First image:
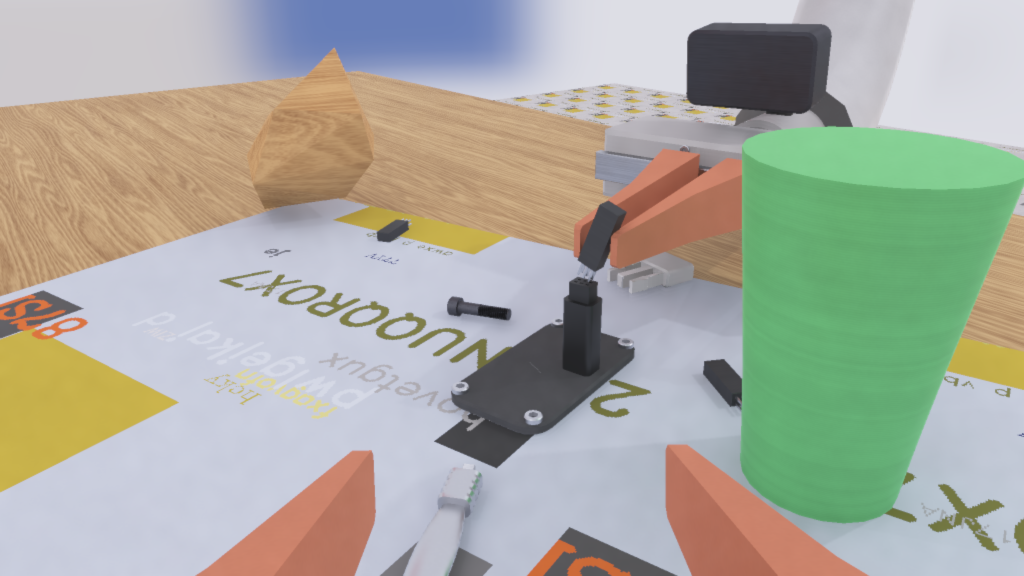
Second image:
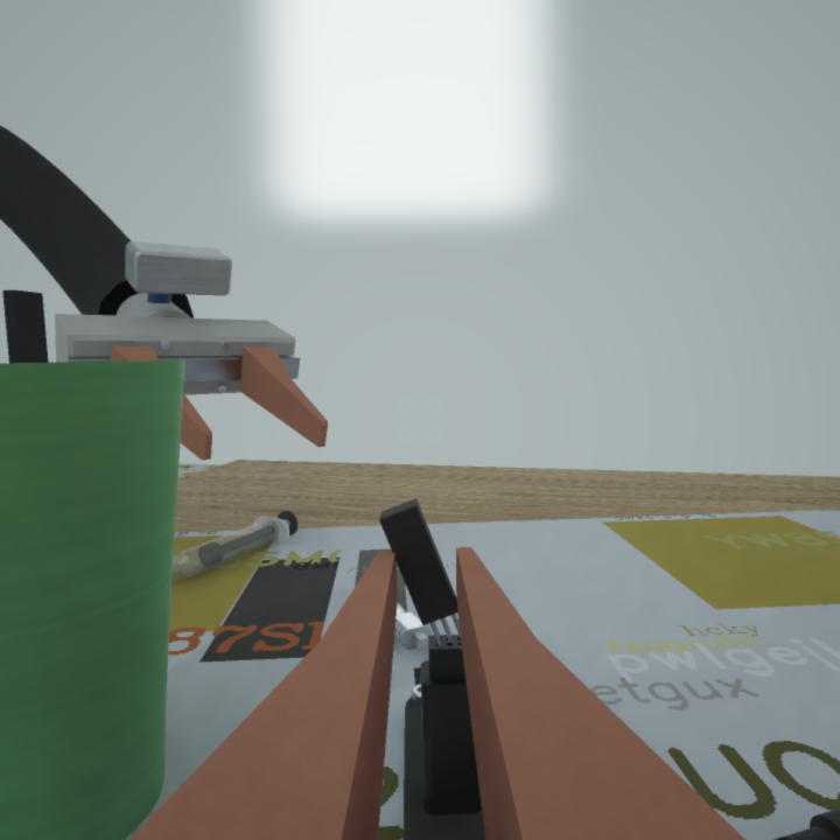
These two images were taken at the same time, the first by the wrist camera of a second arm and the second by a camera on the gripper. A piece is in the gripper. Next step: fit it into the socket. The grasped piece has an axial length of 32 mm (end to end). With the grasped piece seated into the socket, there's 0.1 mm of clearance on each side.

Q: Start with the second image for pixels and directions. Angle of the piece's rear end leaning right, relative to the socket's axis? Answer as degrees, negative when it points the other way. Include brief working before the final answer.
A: Tip at (450, 637)
30 mm back along its center line: (401, 516)
If it were straight, that would be at (448, 506)
The difference has a component of 47.4 px left
At about 4.56 px/mm, that's 47.4 / 4.56 = 10.4 mm
Its rear end leans asin(10.4 / 30) = 20° that way, so its tip points right
So: -20

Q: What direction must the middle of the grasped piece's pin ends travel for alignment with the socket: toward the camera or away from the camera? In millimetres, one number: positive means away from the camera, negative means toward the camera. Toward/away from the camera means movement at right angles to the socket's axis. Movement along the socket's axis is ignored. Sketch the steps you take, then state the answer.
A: The second image: tip at (450, 637), socket at (449, 641)
The first image: tip at (585, 276), socket at (583, 282)
Let g be the gap along the axis, d the offset away from the second image's camera, and s the offset to the right in the second image
s ≈ 0.3 mm
In the second image it looks 0.8 mm out along the axis: 0.9 g + 0.45 d = 0.8
In the first image it looks 2.0 mm out along the axis: 0.92 g - 0.33 d + 0.22 s = 2.0
Solving: g = 1.6 mm, d = -1.4 mm
So: +1.4

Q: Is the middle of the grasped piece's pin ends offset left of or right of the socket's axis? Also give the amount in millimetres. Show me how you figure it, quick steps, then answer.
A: Tip at (450, 637), socket at (449, 641)
Gap along the axis ≈ 1.6 mm
Pushed straight in, it lands at (450, 644)
Its miss has a component of 1.4 px right
Scale that way ≈ 4.43 px/mm
Offset = 1.4 / 4.43 = 0.3 mm
So: Right, 0.3 mm
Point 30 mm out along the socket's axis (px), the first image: (585, 207)
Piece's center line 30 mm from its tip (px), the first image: (611, 212)
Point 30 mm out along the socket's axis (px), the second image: (447, 512)
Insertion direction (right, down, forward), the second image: [0.02, 0.99, 0.10]
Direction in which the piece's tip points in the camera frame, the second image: [0.37, 0.92, 0.10]
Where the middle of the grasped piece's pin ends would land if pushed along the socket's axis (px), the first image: (584, 280)

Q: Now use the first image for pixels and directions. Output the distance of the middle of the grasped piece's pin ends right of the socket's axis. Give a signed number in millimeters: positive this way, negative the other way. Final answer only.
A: +0.6

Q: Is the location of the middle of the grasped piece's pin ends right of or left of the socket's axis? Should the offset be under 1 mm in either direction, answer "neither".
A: neither
